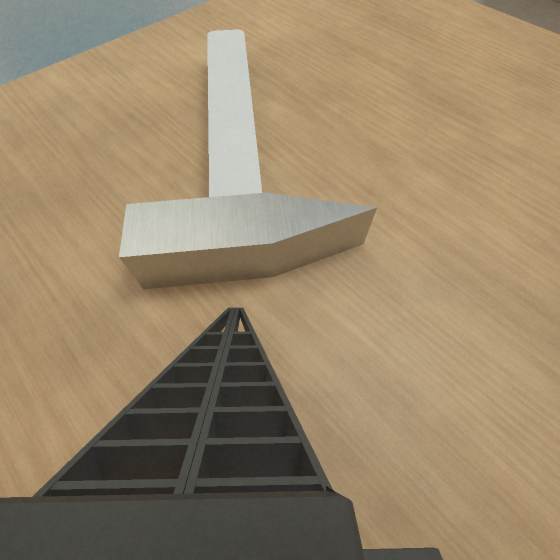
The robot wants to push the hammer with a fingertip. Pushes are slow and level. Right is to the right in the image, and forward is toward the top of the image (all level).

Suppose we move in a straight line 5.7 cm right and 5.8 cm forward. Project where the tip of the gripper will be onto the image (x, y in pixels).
(351, 210)

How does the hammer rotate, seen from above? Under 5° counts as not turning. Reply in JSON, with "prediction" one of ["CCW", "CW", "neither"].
{"prediction": "CCW"}
